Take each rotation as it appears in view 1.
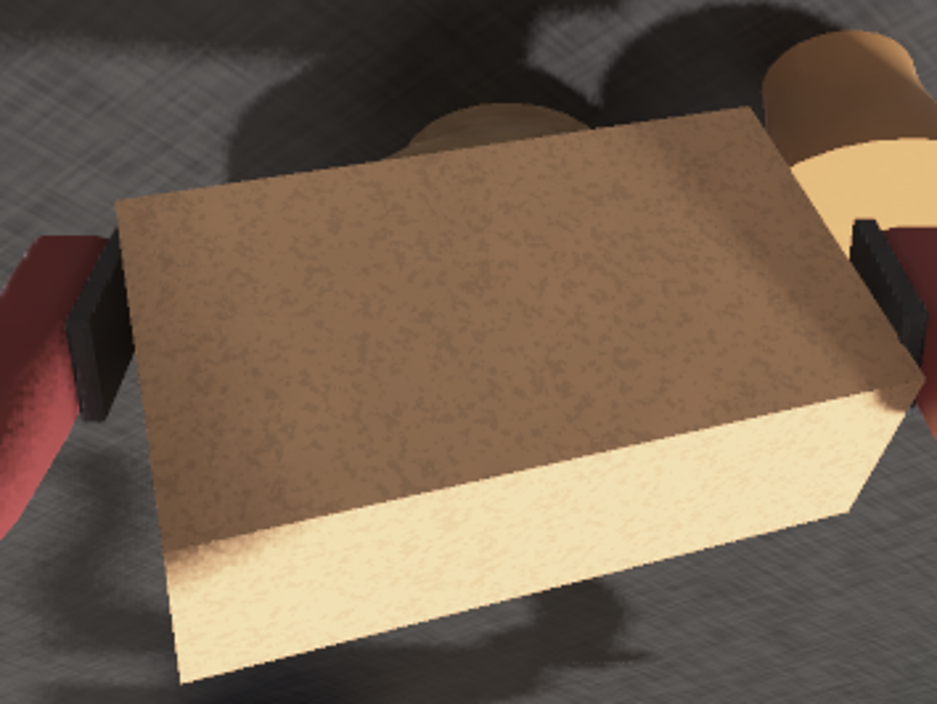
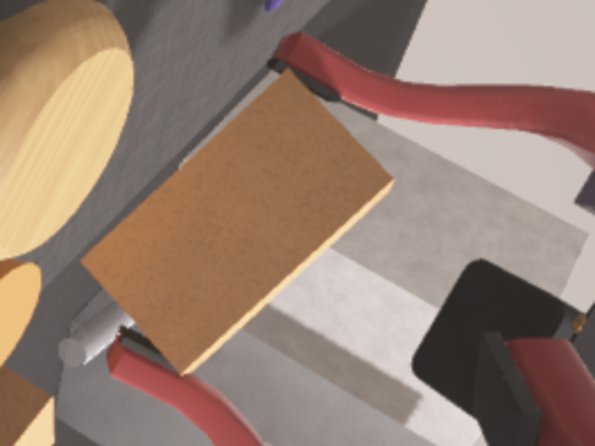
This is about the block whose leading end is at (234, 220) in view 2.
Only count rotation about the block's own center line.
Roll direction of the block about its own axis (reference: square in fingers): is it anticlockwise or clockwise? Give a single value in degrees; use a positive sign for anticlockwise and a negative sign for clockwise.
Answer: 17
